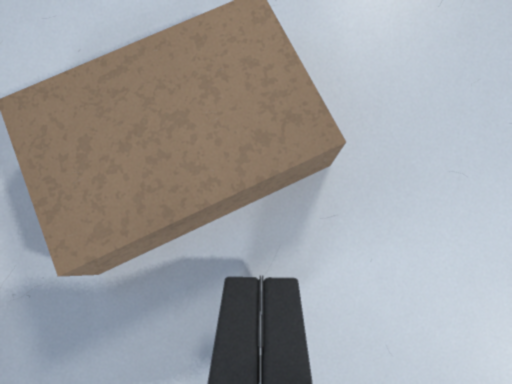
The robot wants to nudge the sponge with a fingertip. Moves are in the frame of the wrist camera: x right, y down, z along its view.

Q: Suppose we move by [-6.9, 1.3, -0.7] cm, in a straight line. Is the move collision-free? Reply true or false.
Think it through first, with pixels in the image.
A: Path of the gripper's tip: [261, 298] to [61, 343]
Height above the table: 1.4 cm to 1.9 cm
Nothing is in the way.
Answer: true

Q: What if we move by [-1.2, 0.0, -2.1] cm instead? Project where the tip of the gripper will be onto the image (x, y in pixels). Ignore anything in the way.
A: [222, 318]

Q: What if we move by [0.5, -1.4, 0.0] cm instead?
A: [275, 261]

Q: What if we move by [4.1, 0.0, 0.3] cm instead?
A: [371, 296]

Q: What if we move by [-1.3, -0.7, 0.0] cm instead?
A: [225, 280]

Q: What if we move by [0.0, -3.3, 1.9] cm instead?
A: [260, 205]
